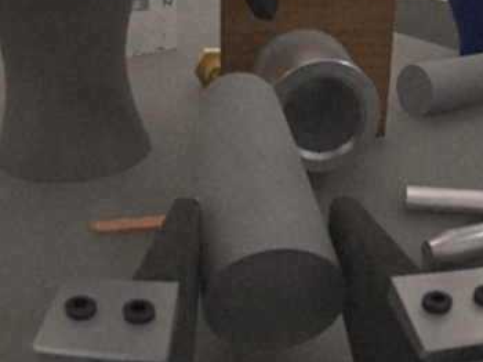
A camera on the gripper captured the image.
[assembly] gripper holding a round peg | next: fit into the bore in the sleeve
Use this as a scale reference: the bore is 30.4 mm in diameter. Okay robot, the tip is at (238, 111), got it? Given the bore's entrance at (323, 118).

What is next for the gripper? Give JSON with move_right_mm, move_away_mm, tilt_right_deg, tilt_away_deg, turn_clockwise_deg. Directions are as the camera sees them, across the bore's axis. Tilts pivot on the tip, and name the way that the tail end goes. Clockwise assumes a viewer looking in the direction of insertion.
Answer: {"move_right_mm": 28.6, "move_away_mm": 14.6, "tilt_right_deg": -1, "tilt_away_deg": -5, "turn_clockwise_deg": 0}
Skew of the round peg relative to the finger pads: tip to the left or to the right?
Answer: Left
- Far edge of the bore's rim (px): (334, 152)
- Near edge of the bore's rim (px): (311, 81)
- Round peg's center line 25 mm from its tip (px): (244, 143)
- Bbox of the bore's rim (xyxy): [283, 79, 362, 155]
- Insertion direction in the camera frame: [-0.03, -0.27, 0.96]
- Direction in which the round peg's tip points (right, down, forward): [-0.07, -0.35, 0.94]
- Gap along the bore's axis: 3.0 mm
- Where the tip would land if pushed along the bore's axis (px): (238, 108)
